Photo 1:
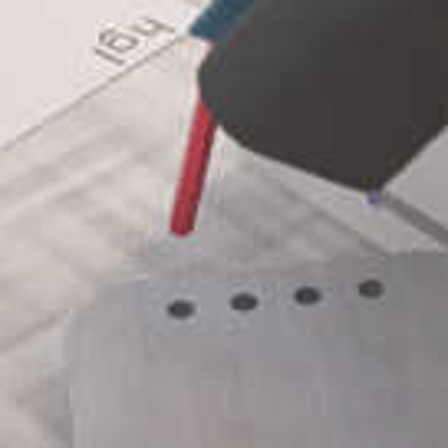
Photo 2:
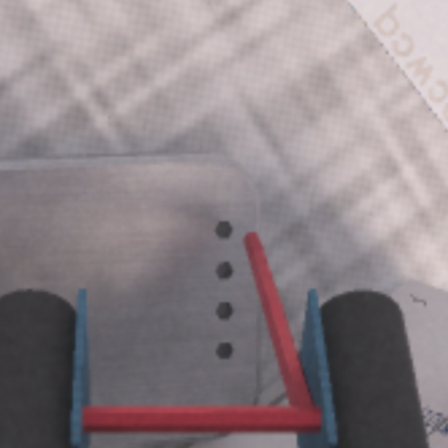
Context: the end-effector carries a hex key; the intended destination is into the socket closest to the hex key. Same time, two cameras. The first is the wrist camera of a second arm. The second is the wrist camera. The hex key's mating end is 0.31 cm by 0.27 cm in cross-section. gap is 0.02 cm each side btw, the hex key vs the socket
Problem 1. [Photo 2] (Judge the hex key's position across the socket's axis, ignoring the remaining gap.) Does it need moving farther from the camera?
No.

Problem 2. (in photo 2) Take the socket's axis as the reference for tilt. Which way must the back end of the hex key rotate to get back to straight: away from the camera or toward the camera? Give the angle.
Away from the camera, 9°

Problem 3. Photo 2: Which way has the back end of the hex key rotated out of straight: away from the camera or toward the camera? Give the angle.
Toward the camera, 9°

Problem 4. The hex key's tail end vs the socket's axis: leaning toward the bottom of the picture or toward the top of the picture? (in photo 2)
Down

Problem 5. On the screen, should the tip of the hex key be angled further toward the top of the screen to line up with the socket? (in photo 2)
No

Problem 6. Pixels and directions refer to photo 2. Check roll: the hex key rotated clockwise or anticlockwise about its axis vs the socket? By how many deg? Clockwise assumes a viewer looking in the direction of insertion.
Unclear from this view: somewhere between 23 deg clockwise and 16 deg anticlockwise. I'd look again from closer, or from another side.

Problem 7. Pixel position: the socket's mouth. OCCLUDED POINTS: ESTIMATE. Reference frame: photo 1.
(180, 309)

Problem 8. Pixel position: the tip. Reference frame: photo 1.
(179, 228)

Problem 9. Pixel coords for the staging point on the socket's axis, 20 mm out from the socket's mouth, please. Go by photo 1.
(174, 169)

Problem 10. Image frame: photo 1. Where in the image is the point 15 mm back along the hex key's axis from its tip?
(200, 140)

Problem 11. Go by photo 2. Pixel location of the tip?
(251, 239)

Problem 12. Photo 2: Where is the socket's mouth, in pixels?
(224, 230)

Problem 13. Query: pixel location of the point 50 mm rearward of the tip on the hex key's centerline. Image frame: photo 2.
(283, 343)

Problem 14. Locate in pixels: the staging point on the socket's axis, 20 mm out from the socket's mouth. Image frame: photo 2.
(260, 244)

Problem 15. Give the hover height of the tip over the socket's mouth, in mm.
10.4 mm

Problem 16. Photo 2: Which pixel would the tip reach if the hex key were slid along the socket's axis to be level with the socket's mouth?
(233, 232)

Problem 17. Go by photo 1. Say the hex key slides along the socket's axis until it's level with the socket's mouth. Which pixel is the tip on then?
(183, 299)

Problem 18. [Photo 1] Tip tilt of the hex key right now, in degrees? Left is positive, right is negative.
+10°

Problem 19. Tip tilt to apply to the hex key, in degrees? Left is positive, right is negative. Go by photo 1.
-10°
